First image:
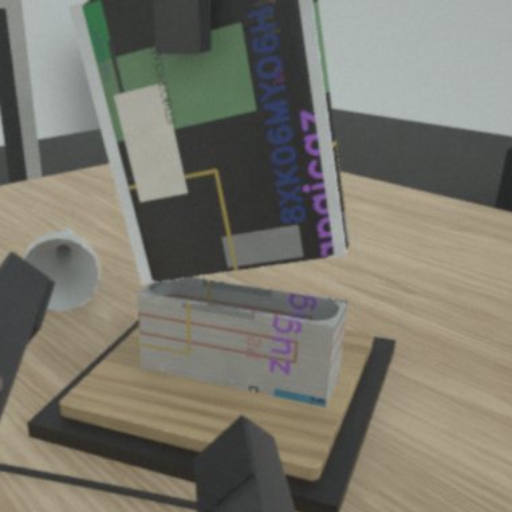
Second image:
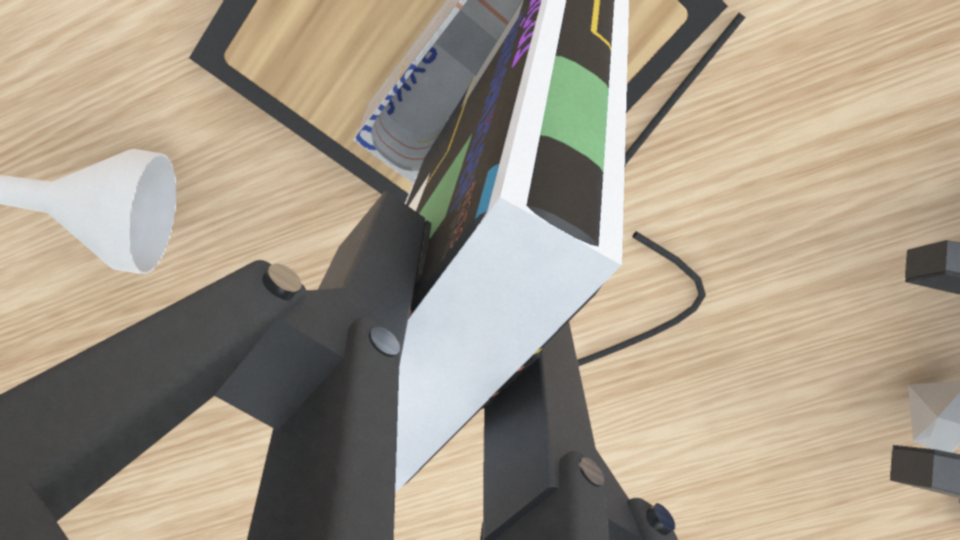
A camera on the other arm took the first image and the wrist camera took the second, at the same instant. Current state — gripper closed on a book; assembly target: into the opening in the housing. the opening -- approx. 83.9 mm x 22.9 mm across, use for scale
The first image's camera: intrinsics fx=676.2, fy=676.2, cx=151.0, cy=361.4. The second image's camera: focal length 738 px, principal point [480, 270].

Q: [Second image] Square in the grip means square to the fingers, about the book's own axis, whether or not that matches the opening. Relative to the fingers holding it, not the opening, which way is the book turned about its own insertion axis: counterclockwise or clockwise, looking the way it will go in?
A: Counterclockwise
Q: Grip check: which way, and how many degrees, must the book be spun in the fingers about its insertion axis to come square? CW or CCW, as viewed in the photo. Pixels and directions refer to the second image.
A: CW 9.0°
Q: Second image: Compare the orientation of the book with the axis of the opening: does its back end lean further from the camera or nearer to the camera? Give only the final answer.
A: Further
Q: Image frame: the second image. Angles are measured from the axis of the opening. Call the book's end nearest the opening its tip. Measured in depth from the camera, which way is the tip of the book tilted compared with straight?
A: Toward the camera
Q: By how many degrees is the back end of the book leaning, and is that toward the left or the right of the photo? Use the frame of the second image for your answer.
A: 8.8°, toward the left.
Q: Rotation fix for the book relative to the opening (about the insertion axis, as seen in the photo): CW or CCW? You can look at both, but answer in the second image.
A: CW
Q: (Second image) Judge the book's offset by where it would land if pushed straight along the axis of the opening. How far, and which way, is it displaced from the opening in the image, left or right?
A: 11.4 mm right
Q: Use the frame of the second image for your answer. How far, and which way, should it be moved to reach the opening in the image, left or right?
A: 11.4 mm left
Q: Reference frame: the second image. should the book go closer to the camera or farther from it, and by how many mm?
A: closer to the camera, 3.6 mm
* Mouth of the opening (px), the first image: [240, 296]
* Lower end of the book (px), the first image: [243, 262]
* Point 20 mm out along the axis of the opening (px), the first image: [241, 253]
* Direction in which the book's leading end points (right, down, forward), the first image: [0.24, 0.89, 0.39]
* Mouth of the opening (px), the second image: [470, 60]
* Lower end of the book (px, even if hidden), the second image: [510, 92]
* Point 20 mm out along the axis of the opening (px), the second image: [469, 79]
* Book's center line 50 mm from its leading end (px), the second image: [482, 197]
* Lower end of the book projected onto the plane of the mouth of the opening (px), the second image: [509, 71]
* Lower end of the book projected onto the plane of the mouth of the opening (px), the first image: [241, 308]
